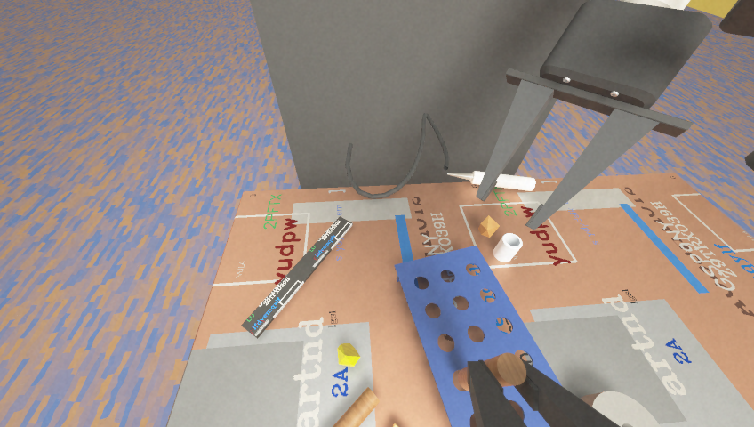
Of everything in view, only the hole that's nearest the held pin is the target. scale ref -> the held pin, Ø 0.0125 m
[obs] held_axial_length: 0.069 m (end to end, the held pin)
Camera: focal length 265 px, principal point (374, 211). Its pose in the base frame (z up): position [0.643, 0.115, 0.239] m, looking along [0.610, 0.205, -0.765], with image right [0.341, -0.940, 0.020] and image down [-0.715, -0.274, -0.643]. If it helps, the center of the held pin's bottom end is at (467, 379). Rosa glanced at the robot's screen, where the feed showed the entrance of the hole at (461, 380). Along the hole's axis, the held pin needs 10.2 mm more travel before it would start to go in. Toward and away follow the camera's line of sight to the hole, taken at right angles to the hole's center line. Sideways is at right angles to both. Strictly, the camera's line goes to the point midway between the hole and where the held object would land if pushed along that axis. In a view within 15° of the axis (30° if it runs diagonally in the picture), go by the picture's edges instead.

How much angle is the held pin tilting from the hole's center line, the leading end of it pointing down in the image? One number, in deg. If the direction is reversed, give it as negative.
-4
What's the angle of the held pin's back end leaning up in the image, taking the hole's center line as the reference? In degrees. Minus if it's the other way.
-4
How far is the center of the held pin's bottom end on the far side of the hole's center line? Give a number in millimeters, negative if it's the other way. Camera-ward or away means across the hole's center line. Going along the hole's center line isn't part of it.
1
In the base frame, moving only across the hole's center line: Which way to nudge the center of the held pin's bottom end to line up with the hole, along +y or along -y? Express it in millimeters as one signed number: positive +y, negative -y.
1
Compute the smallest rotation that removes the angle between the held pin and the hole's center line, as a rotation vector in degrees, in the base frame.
[0, 5, 0]
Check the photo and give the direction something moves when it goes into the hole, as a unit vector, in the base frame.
[0.00, 0.00, -1.00]
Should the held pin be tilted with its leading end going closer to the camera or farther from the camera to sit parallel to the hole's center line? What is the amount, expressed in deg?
3° closer
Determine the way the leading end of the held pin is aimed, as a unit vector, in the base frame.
[0.08, 0.01, -1.00]
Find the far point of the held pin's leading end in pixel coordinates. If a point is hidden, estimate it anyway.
(475, 374)
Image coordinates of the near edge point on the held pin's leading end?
(459, 383)
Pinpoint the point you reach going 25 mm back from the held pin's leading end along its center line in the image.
(479, 376)
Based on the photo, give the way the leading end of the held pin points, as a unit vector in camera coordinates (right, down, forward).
[0.00, 0.58, 0.81]
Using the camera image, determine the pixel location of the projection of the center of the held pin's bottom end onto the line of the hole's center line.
(466, 377)
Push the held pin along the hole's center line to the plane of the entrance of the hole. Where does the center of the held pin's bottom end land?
(463, 381)
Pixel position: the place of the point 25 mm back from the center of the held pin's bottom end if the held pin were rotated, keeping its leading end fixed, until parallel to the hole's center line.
(479, 372)
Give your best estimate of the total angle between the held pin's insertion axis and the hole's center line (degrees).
5
